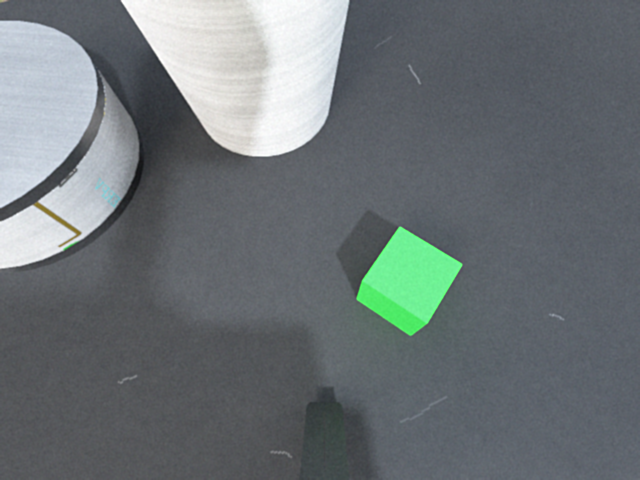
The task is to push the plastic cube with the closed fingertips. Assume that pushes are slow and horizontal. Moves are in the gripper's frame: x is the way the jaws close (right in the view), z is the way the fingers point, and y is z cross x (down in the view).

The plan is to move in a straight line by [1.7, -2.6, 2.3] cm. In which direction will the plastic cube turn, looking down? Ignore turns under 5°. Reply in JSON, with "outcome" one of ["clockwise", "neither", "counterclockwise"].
{"outcome": "clockwise"}
